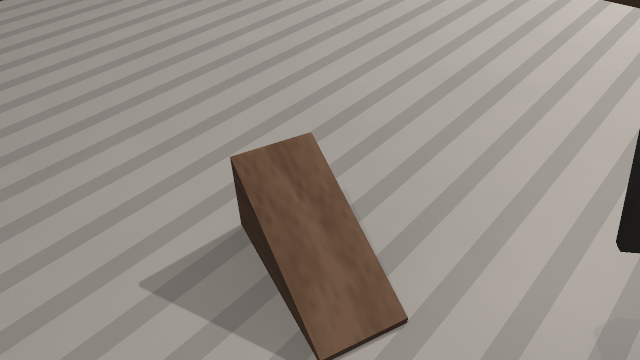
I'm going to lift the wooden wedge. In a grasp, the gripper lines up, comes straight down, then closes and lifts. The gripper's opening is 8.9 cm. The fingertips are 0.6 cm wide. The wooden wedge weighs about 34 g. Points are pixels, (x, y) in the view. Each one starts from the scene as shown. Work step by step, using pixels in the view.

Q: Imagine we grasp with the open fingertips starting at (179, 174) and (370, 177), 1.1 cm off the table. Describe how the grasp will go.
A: Way in: clear.
The fingers overlap it by 2.6 cm from their tips.
They only catch its edge, so the first finger pushes it aside.
Answer: A finger catches its edge, and pushes it aside.

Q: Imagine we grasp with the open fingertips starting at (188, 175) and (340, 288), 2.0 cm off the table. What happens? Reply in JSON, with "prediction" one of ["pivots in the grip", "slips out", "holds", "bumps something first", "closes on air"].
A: Way in: clear.
The fingers overlap it by 1.2 cm from their tips.
They meet a corner or a slope.
That's too steep for friction to hold.
Answer: {"prediction": "slips out"}
